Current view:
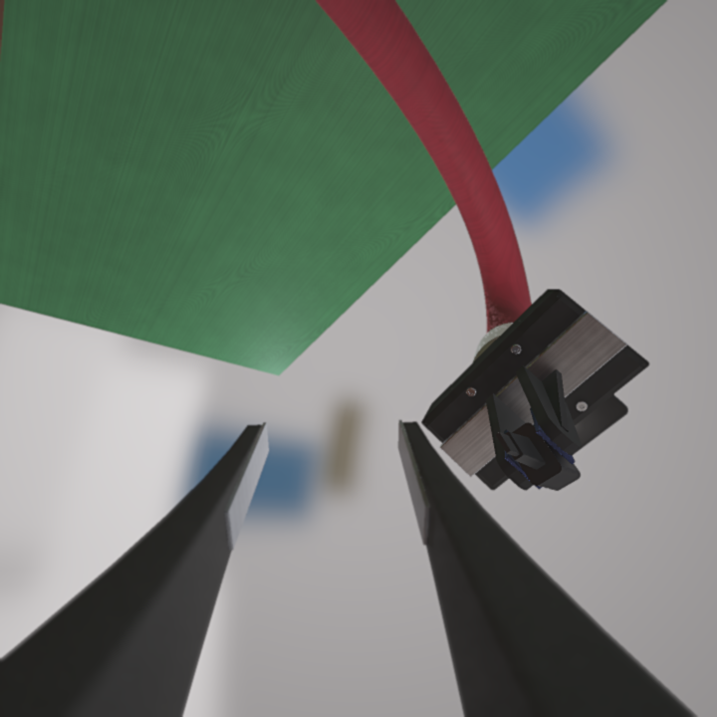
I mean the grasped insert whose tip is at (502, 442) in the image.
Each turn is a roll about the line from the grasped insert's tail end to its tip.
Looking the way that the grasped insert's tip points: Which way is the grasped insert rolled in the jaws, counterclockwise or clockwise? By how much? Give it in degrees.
counterclockwise, 5.9°
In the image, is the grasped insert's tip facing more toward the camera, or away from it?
toward
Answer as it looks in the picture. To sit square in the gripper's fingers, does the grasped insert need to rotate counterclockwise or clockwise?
counterclockwise
